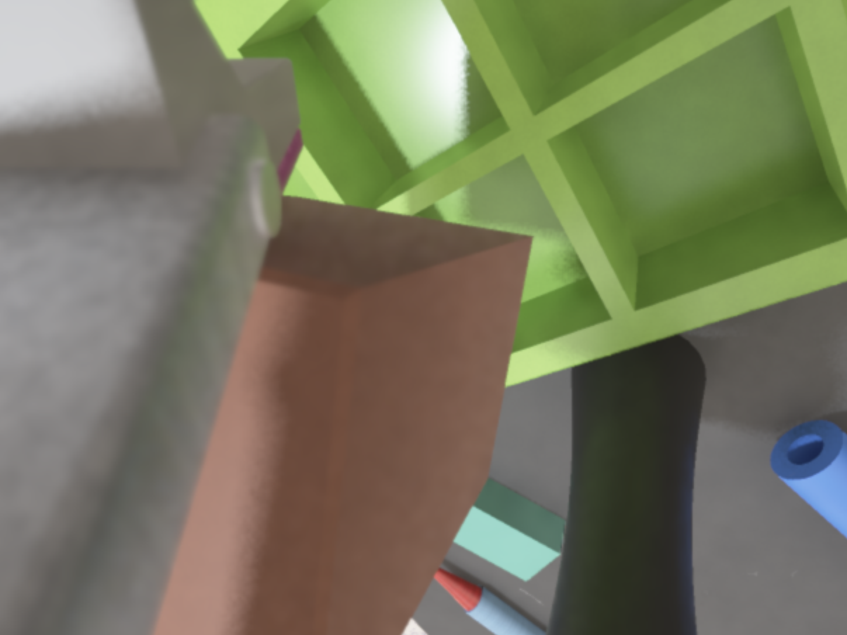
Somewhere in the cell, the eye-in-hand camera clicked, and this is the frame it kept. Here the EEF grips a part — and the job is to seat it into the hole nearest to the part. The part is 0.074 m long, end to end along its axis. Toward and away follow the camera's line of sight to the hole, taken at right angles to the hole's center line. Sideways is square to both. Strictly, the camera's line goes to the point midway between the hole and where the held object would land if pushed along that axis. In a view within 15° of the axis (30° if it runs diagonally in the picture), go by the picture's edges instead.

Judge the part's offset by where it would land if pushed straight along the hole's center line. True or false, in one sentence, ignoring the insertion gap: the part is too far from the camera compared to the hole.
False, it is not too far from the camera.
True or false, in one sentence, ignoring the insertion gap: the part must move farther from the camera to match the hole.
True, it must move farther from the camera.
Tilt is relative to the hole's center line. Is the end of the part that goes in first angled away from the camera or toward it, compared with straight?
away
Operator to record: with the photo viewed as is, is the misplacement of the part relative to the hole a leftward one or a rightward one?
Leftward
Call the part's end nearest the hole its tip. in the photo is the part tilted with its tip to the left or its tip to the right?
right
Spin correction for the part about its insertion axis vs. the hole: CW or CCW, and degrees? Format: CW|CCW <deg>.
CCW 35
